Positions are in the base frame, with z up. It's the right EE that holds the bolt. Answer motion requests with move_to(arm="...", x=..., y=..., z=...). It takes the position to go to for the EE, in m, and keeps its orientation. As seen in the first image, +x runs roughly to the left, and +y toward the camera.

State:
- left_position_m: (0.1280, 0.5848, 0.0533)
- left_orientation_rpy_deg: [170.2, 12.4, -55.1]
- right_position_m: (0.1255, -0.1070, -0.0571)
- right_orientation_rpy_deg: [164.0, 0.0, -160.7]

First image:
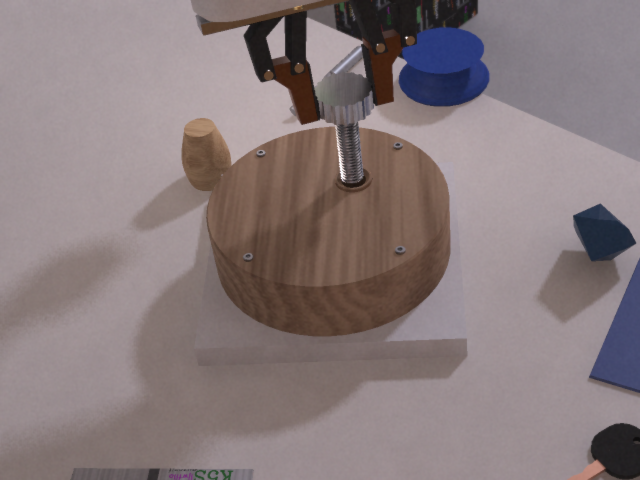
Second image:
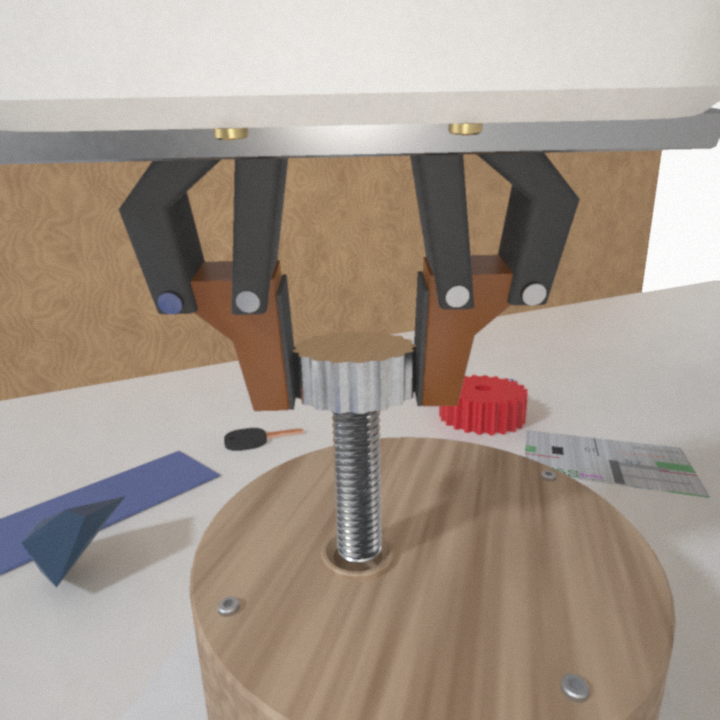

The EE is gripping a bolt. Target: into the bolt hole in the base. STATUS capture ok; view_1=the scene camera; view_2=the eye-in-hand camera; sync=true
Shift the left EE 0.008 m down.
move_to(arm="left", x=0.1280, y=0.5848, z=0.0453)
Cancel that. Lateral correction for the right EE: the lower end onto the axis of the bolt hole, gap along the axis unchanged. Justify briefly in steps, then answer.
Now at (0.1255, -0.1070, -0.0571)
Move by (-0.0005, 0.0000, 0.0000)
x: 0.1255 - 0.0005 = 0.1250
y: -0.1070 + 0.0000 = -0.1070
z: -0.0571 + 0.0000 = -0.0571
So: move_to(arm="right", x=0.1250, y=-0.1070, z=-0.0571)
